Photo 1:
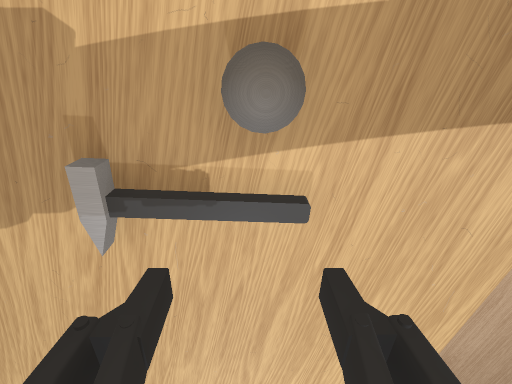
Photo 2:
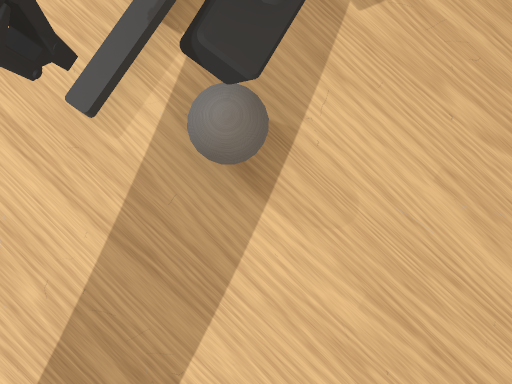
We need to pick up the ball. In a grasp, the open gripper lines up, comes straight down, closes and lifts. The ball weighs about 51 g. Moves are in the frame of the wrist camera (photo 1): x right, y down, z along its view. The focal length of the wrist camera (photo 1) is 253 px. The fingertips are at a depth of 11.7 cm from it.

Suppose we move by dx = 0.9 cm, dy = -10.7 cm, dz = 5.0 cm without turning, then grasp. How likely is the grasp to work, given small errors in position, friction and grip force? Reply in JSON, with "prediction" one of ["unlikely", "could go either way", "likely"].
{"prediction": "likely"}

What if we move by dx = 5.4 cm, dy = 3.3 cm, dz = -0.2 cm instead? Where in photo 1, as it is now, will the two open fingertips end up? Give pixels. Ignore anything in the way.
[290, 358] and [440, 357]

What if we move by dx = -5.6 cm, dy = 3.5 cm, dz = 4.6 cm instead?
[107, 311] and [216, 311]
